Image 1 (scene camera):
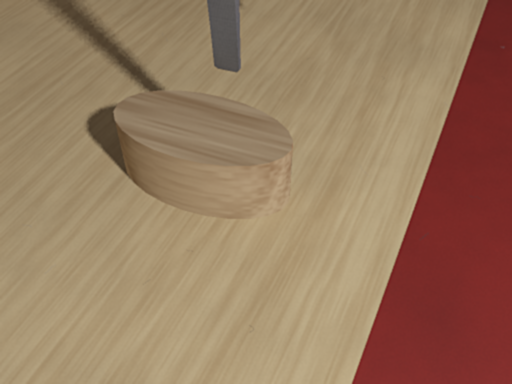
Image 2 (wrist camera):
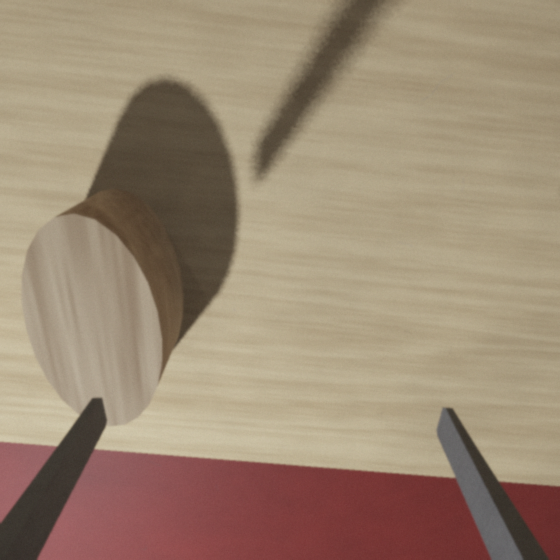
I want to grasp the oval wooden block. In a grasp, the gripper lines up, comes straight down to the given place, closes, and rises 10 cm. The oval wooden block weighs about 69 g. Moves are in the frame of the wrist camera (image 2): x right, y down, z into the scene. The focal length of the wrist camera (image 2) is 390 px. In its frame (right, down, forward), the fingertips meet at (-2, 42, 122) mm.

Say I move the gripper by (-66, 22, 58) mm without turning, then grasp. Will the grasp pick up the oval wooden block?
No
